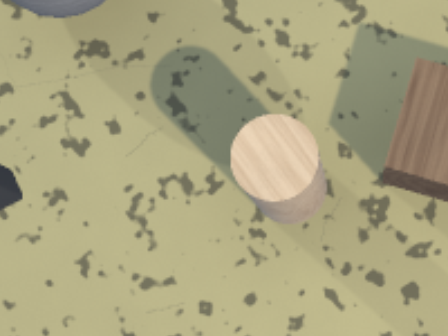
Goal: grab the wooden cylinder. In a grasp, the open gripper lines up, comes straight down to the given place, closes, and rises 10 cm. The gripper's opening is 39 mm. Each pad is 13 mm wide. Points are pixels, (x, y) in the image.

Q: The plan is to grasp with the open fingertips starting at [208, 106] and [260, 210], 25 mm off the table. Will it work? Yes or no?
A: No
